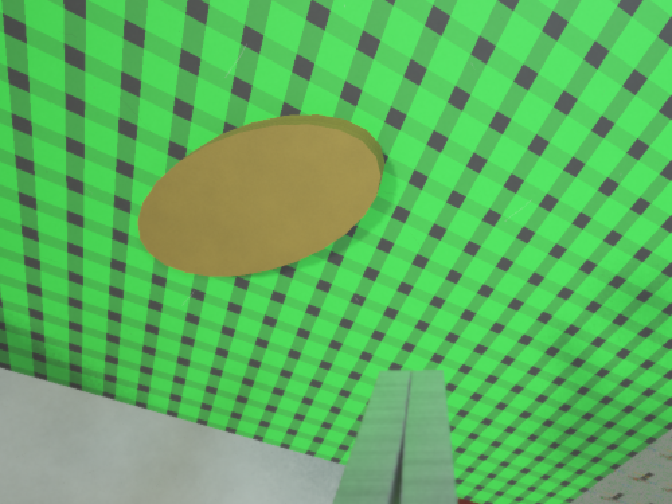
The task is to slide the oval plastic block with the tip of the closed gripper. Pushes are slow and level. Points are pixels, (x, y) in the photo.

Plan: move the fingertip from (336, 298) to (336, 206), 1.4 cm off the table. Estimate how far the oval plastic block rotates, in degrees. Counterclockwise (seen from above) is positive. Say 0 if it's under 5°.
19
